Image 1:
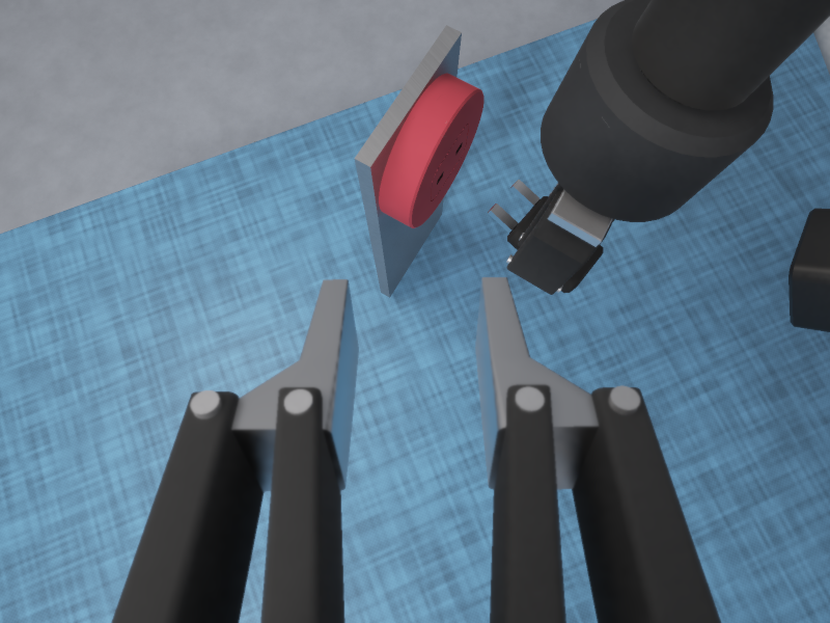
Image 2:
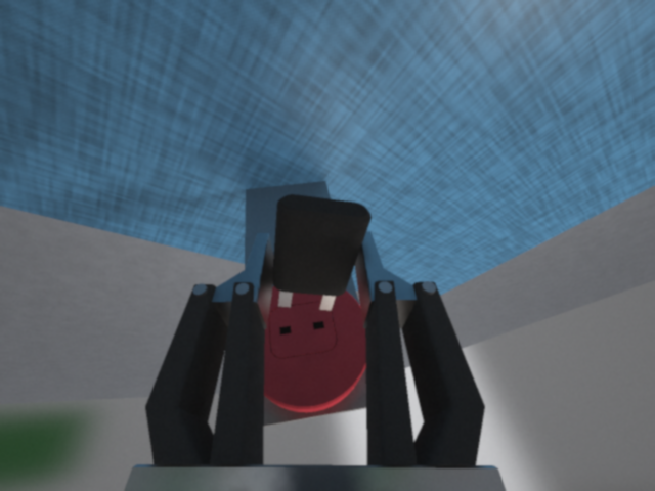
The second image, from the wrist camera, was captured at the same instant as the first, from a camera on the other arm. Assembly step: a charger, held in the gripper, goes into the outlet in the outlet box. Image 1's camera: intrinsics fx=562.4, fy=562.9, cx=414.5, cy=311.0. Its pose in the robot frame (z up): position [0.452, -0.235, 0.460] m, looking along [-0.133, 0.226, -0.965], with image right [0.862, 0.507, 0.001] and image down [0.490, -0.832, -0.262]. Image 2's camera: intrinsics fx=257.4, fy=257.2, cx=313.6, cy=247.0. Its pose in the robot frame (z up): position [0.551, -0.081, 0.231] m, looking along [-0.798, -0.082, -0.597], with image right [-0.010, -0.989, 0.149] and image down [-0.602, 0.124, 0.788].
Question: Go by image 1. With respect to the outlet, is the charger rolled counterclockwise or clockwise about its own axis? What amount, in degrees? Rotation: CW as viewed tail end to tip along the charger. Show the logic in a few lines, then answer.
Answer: Across its tip, its midline runs from (488, 211) to (517, 180)
Matched to the outlet, that would run from (487, 212) to (518, 178)
So it's rolled about 9° clockwise
So: 9° clockwise
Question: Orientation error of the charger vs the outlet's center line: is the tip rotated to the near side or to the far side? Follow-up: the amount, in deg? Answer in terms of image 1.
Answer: 5° to the near side
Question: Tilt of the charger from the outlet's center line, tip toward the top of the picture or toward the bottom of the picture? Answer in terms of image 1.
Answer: Up
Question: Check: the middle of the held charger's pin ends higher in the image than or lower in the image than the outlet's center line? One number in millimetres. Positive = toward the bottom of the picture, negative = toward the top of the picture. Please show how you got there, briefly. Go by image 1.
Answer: Tip at (502, 195), outlet at (449, 163)
Gap along the axis ≈ 36.2 mm
Pushed straight in, it lands at (447, 166)
Its miss has a component of 3.8 px toward the bottom of the picture
Scale that way ≈ 1.8 px/mm
Offset = 3.8 / 1.8 = 2.1 mm
So: +2.1
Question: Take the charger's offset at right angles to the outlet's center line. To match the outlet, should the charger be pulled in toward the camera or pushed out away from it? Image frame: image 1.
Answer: Pushed out
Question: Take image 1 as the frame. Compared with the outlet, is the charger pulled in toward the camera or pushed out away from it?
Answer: Pulled in
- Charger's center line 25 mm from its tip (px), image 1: (535, 225)
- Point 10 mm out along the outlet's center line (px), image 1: (464, 171)
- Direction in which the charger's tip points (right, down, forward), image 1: [-0.74, -0.68, -0.01]
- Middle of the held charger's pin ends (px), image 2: (304, 305)
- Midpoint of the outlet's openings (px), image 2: (302, 327)
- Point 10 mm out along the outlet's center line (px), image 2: (301, 322)
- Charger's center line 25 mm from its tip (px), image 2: (311, 274)
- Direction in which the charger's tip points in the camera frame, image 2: [-0.15, 0.75, 0.64]
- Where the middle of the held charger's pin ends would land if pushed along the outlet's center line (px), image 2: (307, 329)
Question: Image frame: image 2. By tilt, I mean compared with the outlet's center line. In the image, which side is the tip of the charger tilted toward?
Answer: Left
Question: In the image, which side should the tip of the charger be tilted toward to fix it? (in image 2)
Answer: Right
